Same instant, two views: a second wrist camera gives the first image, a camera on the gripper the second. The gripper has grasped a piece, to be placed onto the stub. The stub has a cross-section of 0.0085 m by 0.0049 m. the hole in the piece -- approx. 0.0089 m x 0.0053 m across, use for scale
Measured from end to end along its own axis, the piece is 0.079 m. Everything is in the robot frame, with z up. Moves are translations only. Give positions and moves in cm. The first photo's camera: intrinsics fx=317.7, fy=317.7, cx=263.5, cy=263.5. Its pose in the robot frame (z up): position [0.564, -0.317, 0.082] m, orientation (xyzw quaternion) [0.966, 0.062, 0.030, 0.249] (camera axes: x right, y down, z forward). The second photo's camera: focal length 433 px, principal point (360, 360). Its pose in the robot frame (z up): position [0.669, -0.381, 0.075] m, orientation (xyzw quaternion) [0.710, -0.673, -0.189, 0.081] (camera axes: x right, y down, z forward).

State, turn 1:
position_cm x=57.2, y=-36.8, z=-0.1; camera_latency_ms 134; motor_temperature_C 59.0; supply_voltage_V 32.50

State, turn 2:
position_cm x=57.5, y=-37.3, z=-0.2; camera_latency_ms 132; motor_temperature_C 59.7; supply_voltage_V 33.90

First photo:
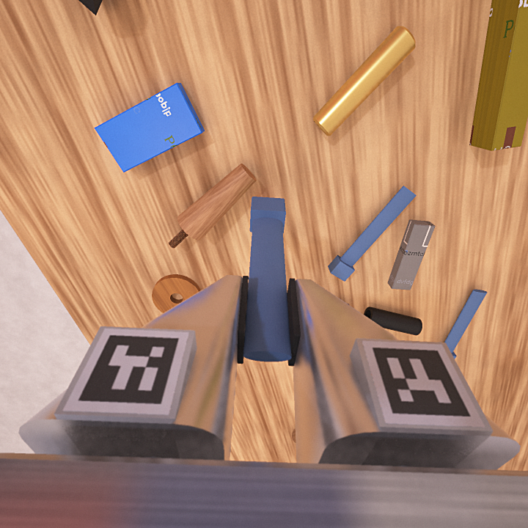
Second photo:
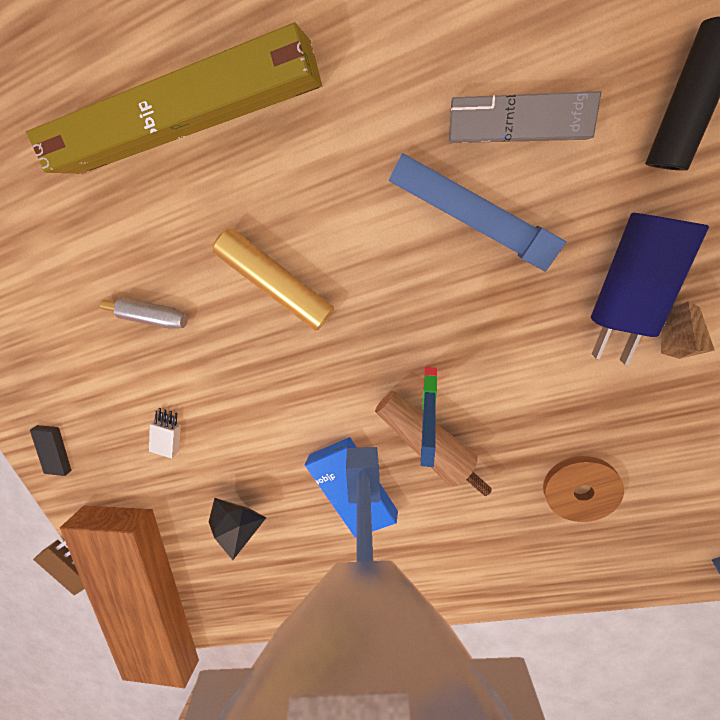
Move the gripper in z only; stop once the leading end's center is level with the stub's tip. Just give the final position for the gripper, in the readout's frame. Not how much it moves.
x=57.5, y=-37.3, z=-0.7

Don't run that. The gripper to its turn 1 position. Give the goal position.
x=57.2, y=-36.8, z=-0.1

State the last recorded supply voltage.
33.90 V
